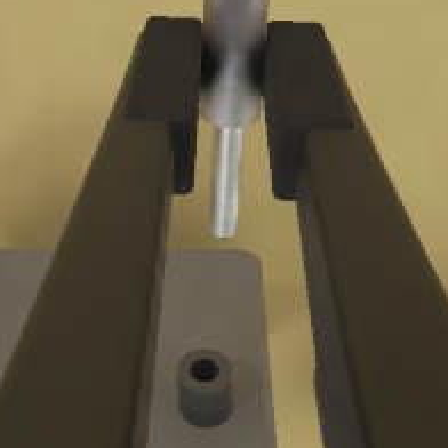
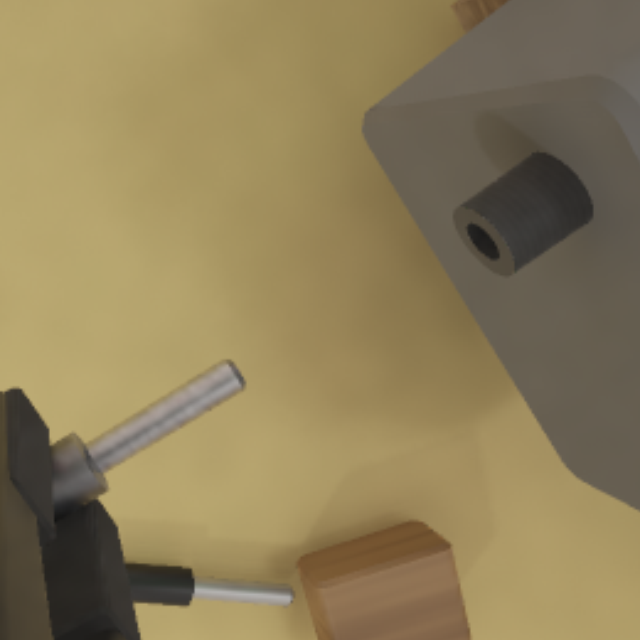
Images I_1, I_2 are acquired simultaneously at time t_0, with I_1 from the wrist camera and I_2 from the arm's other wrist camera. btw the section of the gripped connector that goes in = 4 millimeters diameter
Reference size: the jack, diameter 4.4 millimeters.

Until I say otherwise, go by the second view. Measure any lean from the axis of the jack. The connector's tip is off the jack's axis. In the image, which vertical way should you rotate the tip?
Up
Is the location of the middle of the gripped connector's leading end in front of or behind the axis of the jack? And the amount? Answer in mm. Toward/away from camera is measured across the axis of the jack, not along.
0.7 mm behind
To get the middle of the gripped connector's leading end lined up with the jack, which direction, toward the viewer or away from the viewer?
Toward
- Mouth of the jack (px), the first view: (204, 370)
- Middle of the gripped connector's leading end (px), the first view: (222, 232)
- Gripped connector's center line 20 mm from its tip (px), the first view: (230, 99)
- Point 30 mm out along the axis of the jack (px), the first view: (198, 208)
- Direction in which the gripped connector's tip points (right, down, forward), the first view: [0.00, 0.91, 0.42]
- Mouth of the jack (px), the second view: (483, 241)
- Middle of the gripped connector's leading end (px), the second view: (239, 371)
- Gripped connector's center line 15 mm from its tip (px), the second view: (114, 446)
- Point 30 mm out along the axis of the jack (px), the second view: (214, 430)
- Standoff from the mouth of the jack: 24.5 mm
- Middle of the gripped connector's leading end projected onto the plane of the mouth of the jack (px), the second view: (458, 214)
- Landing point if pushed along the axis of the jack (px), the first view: (225, 361)
